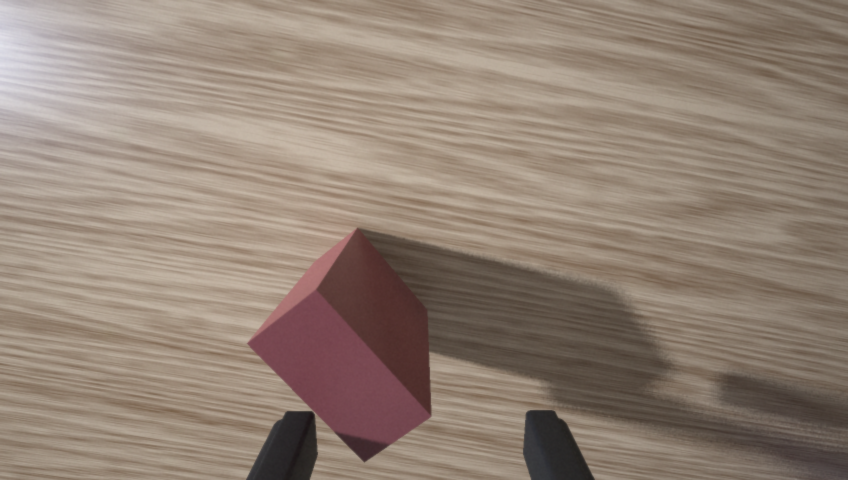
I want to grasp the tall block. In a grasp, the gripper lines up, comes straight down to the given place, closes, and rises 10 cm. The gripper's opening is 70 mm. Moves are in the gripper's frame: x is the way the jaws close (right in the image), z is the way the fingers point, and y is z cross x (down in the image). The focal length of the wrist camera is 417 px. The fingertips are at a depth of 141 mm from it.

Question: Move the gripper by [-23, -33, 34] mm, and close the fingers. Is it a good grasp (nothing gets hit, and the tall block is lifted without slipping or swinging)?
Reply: Yes.
